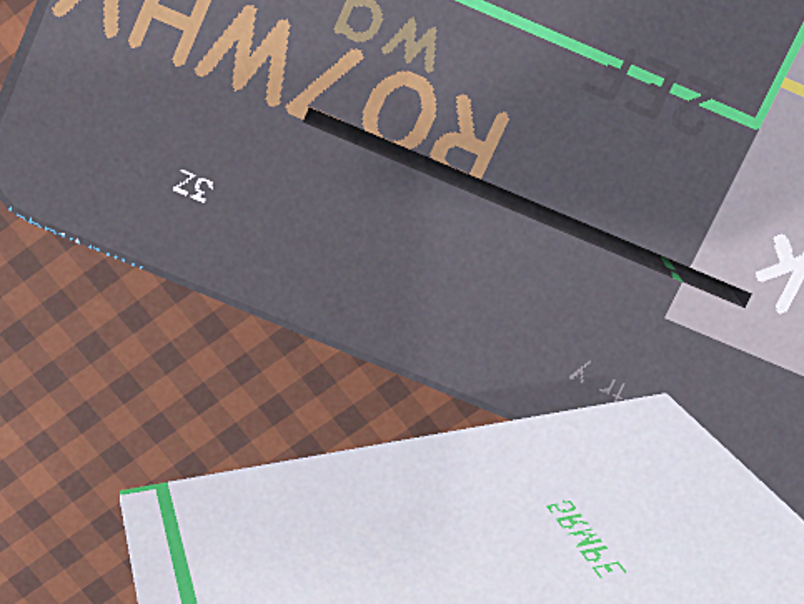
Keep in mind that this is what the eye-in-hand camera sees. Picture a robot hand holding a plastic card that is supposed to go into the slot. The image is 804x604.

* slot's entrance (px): (529, 208)
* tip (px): (410, 442)
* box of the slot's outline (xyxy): [305, 108, 749, 307]
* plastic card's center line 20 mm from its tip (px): (492, 575)
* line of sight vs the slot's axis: 21°
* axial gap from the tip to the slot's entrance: 25 mm
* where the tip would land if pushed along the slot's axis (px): (402, 323)
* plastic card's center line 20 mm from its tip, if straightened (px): (419, 580)
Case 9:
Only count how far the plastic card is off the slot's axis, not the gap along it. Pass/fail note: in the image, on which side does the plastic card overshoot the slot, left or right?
Left
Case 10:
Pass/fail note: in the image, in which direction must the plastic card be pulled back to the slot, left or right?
Right
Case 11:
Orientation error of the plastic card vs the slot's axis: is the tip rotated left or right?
left
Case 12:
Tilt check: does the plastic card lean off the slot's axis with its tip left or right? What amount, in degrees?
left, 16°
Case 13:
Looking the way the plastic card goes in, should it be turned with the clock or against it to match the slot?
With it
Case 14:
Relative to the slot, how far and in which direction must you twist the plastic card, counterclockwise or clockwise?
Twist it 24° clockwise.
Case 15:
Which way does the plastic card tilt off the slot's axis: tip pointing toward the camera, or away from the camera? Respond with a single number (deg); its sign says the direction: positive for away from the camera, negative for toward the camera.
-4
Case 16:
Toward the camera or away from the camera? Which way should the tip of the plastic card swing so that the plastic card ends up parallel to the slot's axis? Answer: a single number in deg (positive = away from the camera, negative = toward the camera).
4
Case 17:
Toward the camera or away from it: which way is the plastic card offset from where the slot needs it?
Away
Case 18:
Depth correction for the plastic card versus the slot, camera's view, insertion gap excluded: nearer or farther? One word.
nearer
